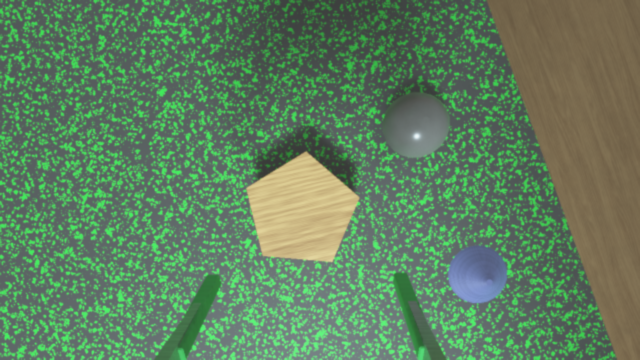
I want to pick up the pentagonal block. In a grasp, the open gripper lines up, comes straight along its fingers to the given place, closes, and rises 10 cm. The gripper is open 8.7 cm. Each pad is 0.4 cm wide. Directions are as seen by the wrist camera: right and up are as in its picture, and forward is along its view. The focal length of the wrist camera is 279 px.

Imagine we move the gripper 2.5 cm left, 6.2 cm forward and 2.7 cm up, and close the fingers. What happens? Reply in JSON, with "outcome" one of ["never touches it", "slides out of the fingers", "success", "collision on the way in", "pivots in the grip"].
{"outcome": "collision on the way in"}

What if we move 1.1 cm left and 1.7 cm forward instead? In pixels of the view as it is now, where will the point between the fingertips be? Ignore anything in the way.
(287, 268)

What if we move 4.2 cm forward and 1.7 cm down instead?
(309, 282)

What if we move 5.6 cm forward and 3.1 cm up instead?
(310, 205)

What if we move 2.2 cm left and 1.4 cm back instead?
(257, 289)

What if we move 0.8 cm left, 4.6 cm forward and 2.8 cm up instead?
(298, 211)

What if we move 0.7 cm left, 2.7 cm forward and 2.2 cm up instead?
(297, 226)

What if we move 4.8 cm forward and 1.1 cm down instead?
(310, 270)
